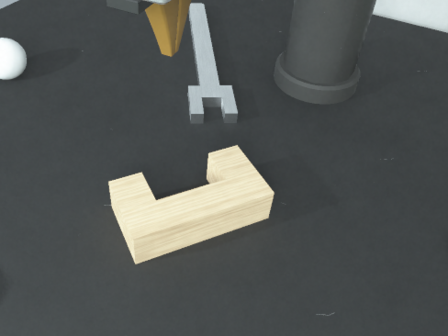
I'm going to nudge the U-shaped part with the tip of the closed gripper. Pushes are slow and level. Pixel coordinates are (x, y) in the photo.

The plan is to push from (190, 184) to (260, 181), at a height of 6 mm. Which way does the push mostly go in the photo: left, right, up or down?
right

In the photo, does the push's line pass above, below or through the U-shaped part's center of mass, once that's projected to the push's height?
Above it

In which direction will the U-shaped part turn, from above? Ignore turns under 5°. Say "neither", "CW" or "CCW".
CW
